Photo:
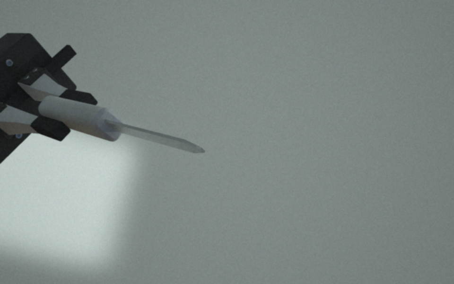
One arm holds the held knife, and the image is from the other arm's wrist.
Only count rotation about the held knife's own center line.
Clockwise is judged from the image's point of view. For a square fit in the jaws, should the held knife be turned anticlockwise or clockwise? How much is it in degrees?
Clockwise, 10°

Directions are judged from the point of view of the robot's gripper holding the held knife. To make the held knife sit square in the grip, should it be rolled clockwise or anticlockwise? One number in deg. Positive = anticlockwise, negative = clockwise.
10

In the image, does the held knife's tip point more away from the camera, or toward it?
Toward
